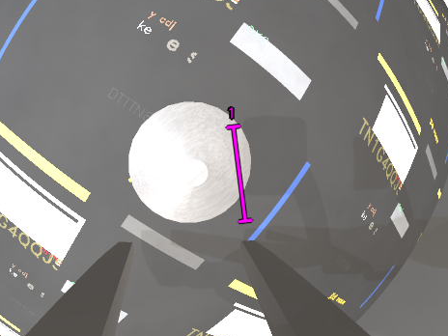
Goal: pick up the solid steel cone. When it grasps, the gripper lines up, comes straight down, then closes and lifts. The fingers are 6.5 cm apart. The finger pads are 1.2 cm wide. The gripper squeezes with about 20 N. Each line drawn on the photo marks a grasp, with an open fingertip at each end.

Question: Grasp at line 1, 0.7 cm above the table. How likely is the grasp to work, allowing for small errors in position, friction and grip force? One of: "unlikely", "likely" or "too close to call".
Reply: unlikely
